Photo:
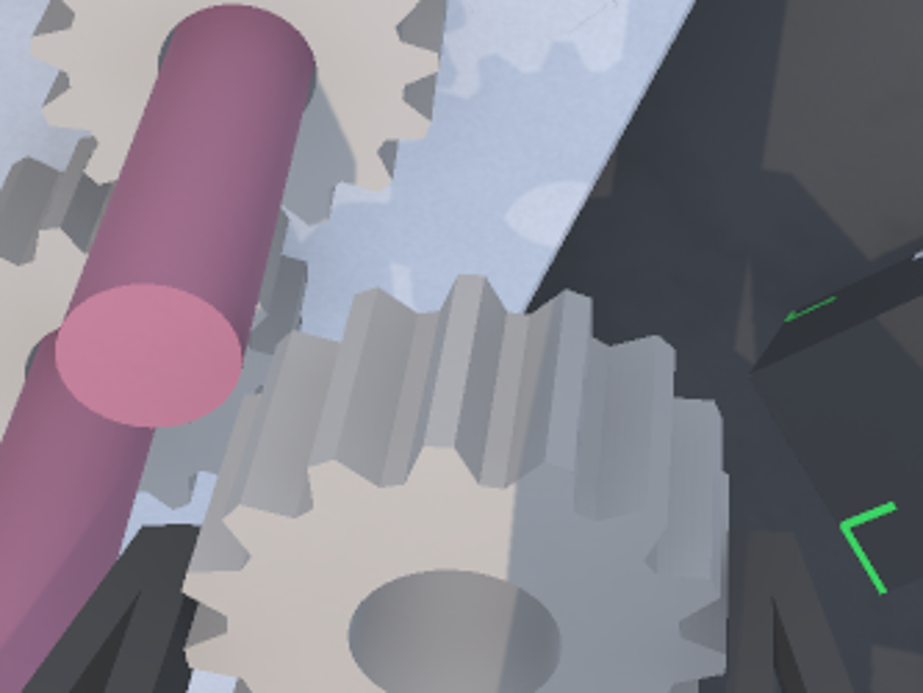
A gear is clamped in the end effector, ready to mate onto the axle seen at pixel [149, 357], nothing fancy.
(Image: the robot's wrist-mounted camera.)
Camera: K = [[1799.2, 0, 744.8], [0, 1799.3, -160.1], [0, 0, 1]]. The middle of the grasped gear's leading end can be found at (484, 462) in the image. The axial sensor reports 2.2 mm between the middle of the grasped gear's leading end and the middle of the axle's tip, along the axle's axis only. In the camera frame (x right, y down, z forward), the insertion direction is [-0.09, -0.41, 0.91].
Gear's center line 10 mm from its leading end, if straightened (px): (478, 565)
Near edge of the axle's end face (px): (158, 285)
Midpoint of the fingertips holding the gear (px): (470, 557)
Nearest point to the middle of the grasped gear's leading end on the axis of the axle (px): (142, 377)
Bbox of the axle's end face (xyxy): [55, 284, 241, 427]
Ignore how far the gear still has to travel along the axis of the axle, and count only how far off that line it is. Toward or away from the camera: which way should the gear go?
Toward the camera
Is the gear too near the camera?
No
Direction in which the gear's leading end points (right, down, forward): [0.00, -0.48, 0.88]
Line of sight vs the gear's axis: 48 degrees
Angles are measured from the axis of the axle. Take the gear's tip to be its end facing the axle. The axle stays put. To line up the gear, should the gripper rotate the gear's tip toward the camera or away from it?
Rotate the tip 5° away from the camera.
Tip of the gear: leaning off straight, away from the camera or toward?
Toward
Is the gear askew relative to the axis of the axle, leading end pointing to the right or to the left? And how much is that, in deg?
4 degrees right
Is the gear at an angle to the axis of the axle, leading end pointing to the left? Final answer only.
No
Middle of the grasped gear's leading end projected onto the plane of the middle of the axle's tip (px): (485, 441)
